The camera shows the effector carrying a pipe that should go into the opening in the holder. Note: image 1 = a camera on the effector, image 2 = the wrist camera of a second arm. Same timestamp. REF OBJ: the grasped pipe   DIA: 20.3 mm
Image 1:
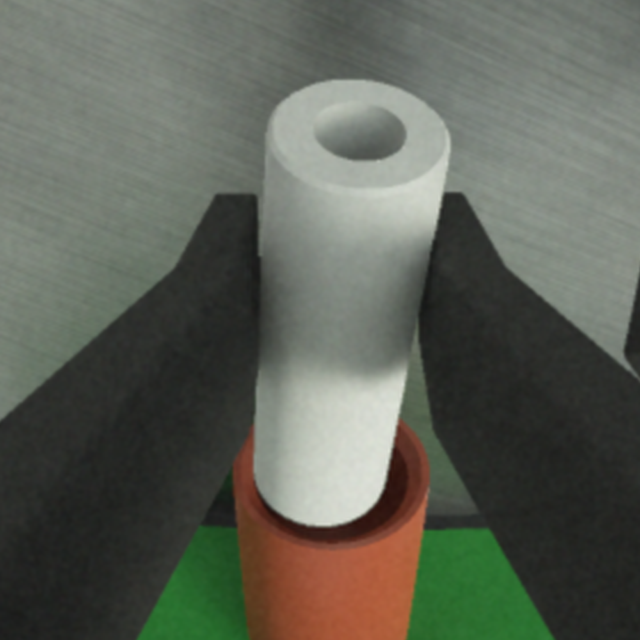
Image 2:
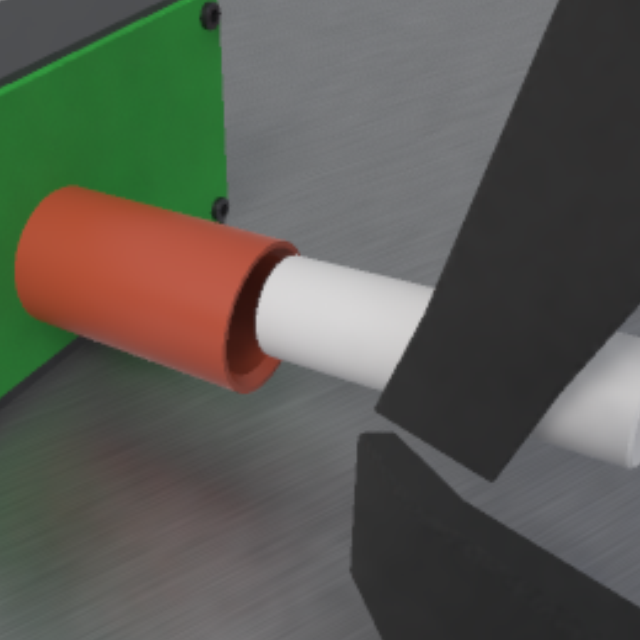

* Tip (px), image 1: [319, 469]
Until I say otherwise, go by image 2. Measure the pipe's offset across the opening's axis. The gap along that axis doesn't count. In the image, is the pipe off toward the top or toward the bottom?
Top
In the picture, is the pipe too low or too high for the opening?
It's too high in the picture.
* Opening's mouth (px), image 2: [265, 318]
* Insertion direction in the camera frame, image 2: [-0.82, -0.28, 0.50]
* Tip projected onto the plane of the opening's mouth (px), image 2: [270, 301]
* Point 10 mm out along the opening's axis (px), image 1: [332, 429]
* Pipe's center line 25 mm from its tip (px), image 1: [331, 371]
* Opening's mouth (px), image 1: [331, 468]
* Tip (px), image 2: [285, 306]
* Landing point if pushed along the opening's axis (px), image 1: [319, 482]
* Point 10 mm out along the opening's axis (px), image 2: [311, 332]
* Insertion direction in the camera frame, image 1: [-0.05, 0.84, 0.54]
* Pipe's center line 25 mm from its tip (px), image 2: [403, 338]
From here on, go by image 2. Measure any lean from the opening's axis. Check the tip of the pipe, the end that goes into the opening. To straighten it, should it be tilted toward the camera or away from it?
Toward the camera
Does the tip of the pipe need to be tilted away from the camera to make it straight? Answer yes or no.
no
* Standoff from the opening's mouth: 3.4 mm
